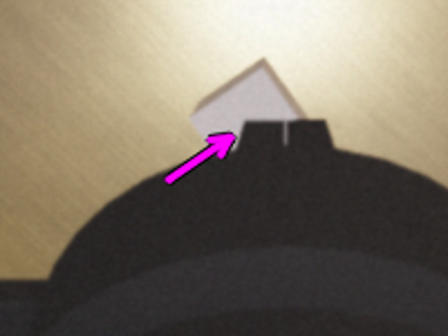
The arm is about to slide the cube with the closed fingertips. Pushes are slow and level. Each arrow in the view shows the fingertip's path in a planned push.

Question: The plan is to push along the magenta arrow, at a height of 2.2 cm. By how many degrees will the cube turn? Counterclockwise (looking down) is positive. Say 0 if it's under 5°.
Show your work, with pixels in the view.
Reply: The push goes from (168, 179) to (230, 137).
In the view, it goes mostly right.
The center of mass is at (253, 119). Projected to the push's height, it's at (252, 123).
The push's line passes through the center of mass.
Pushing right, through the center of mass, slides it with almost no turn.
Answer: 0
